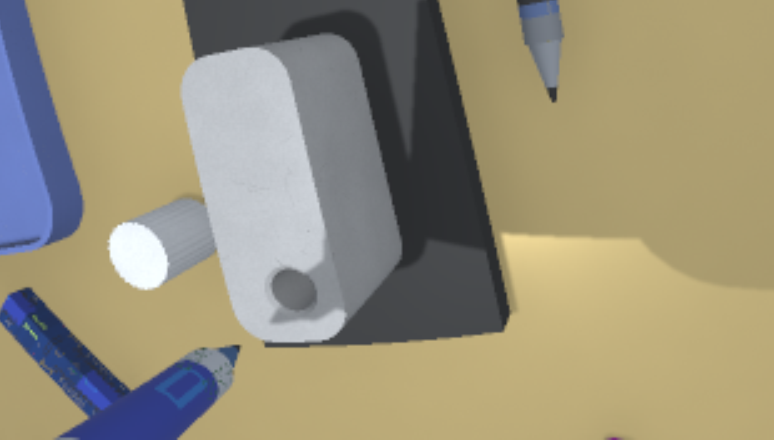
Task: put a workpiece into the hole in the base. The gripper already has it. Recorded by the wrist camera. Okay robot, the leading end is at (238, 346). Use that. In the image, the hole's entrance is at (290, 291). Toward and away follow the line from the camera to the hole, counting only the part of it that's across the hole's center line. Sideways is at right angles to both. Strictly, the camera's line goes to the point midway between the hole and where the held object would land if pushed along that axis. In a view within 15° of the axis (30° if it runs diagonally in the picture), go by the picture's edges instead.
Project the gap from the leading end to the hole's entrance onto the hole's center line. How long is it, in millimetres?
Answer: 13.6 mm
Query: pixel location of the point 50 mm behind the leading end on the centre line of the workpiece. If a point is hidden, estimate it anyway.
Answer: (163, 408)
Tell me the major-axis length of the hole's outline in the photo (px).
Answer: 47 px
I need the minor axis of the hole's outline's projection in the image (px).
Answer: 38 px
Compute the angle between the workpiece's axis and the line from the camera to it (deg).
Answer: 20.2°
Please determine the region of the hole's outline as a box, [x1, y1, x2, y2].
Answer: [269, 270, 312, 312]
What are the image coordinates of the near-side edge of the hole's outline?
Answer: (305, 279)
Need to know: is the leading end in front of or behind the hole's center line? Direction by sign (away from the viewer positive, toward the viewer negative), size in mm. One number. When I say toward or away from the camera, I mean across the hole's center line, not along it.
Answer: +12.5
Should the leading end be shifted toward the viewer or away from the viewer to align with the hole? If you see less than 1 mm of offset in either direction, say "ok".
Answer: toward
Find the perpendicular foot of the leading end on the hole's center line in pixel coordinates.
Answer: (264, 313)
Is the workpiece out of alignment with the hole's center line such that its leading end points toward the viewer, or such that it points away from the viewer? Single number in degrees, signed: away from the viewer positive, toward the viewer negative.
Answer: +20.0
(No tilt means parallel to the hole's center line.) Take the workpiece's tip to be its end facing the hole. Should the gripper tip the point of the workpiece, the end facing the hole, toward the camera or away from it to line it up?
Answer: Toward the camera
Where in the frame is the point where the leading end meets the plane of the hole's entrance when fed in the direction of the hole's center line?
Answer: (265, 324)
